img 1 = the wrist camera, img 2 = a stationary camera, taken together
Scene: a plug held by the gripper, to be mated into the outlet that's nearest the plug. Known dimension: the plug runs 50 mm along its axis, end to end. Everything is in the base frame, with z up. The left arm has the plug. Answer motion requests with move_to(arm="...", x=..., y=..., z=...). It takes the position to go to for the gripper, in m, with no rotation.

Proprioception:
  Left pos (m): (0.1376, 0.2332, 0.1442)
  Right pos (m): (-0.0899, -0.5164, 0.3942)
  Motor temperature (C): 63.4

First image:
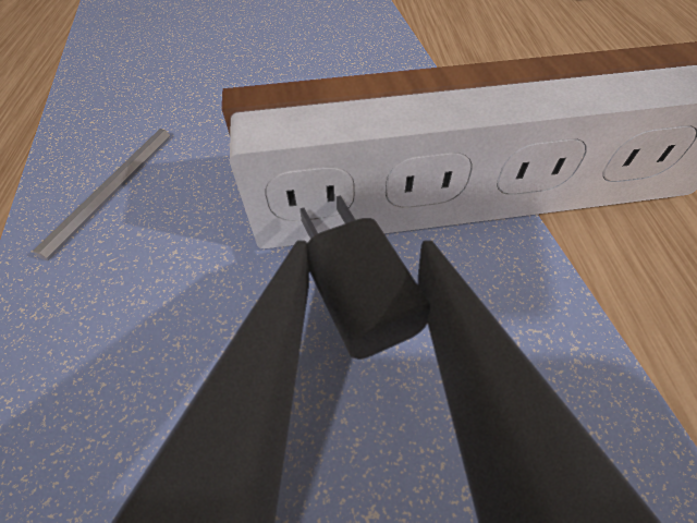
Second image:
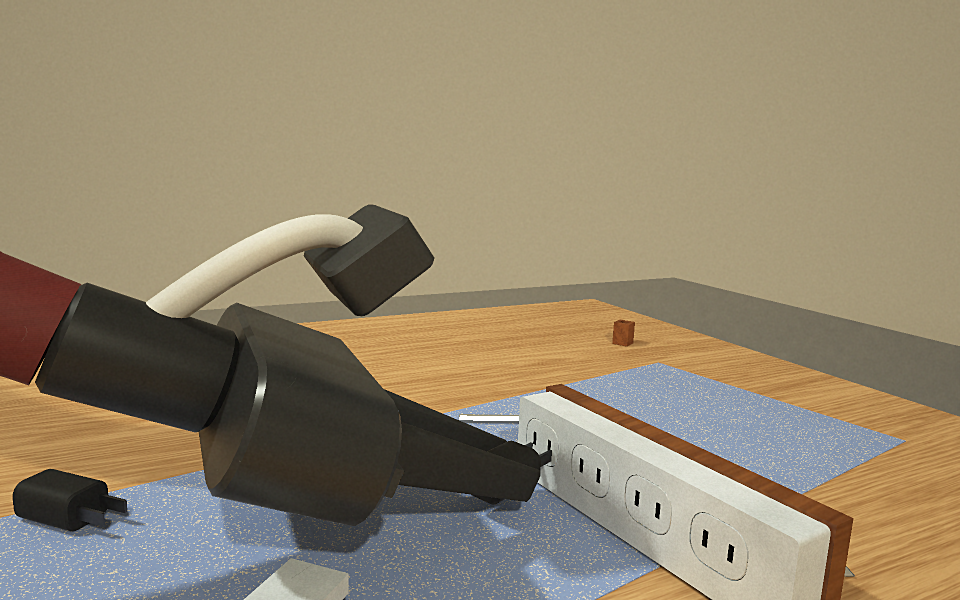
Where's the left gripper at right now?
(0.1376, 0.2332, 0.1442)
